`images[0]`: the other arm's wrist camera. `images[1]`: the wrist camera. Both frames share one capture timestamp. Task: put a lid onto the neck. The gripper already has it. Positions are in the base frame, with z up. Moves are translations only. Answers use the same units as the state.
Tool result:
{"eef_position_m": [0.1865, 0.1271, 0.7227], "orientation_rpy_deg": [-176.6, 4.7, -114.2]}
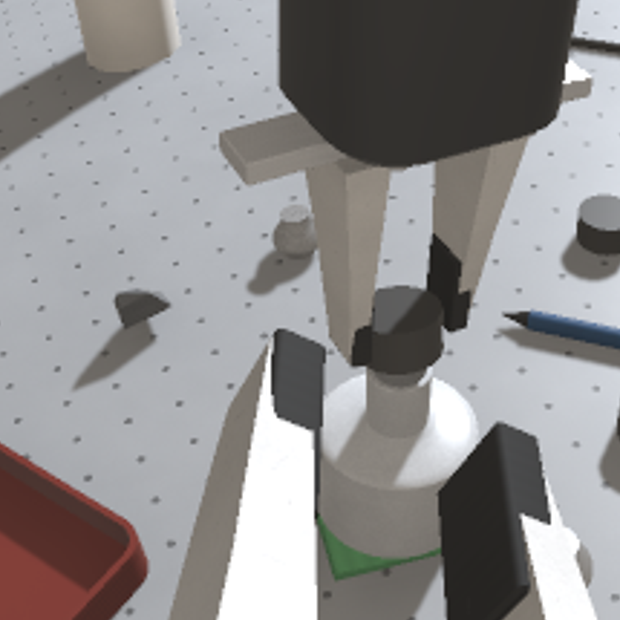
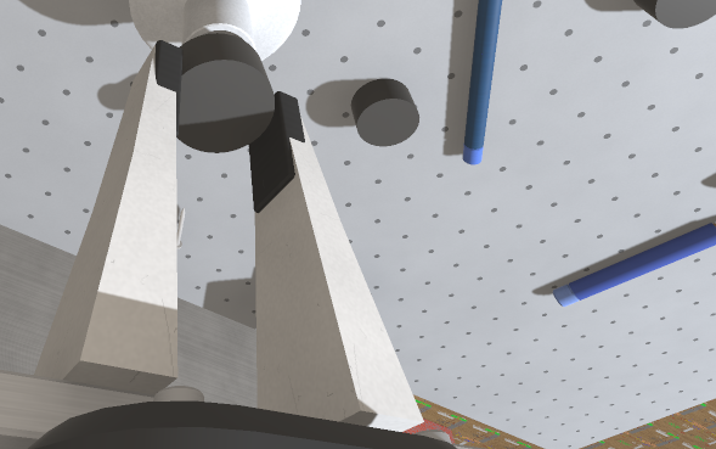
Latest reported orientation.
[-176.6, 4.7, -114.2]
